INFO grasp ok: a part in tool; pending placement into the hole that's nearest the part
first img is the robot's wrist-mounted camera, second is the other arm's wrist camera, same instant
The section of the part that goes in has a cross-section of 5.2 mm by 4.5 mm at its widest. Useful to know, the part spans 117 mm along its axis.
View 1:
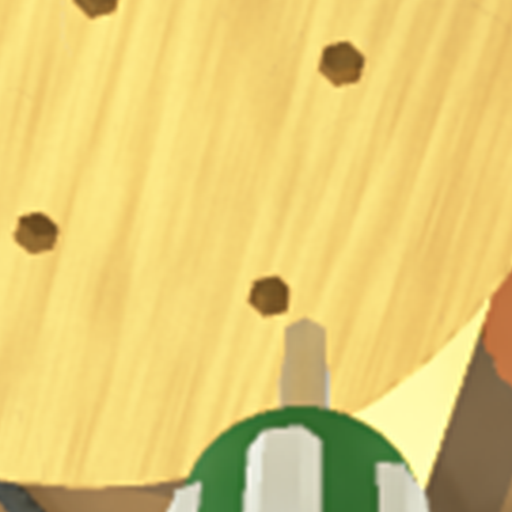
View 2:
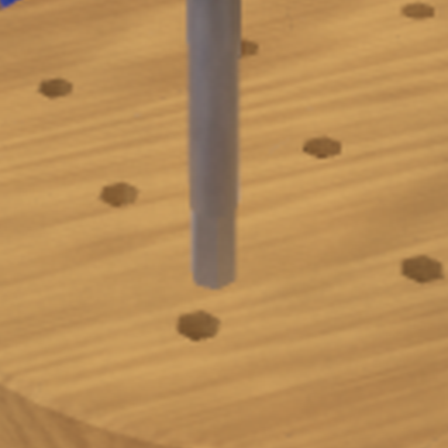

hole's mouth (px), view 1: x=270, y=296
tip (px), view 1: x=305, y=337
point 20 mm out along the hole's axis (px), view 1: x=268, y=364
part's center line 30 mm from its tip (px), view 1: x=302, y=454
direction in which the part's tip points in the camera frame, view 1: [0.01, -0.37, 0.93]
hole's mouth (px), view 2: x=198, y=325
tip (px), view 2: x=213, y=277
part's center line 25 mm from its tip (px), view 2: x=213, y=81
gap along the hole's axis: 10 mm
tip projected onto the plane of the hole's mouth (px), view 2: x=213, y=346
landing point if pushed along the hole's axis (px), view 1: x=304, y=303
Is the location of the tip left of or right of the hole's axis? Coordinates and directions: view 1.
right
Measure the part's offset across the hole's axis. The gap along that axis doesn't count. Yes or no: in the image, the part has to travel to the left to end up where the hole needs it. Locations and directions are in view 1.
Yes
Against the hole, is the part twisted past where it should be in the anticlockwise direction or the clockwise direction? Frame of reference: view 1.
anticlockwise
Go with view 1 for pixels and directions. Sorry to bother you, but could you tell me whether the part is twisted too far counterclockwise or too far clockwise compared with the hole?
Counterclockwise
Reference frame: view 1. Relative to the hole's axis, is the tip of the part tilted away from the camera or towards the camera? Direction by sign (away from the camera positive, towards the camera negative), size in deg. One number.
+0.1
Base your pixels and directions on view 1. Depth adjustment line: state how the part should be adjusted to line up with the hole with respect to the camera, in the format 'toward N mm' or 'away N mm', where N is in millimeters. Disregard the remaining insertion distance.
toward 1 mm
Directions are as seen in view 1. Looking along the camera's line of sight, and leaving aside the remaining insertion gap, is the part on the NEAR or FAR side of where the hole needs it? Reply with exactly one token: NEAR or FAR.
FAR
